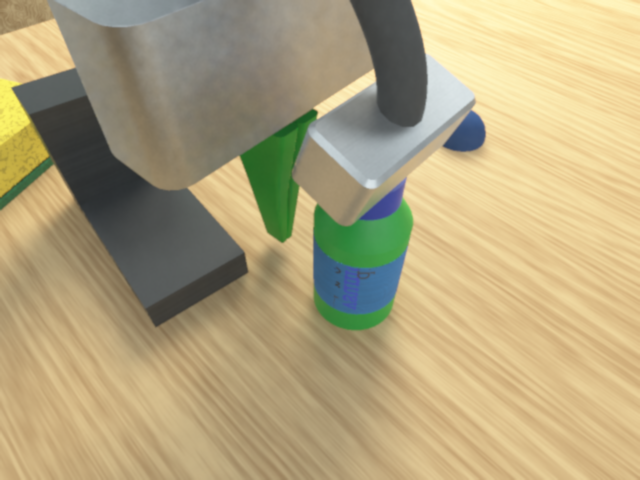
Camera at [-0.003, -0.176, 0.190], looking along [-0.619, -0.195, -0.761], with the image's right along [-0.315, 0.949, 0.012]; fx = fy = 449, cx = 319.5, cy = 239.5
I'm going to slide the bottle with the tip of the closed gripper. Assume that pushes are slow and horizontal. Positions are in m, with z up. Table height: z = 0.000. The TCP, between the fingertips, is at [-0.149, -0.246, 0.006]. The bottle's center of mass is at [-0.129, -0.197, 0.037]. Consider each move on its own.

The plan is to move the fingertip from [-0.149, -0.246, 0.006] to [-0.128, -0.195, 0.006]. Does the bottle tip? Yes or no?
No

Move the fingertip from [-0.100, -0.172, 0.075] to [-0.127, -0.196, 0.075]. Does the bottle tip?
Yes
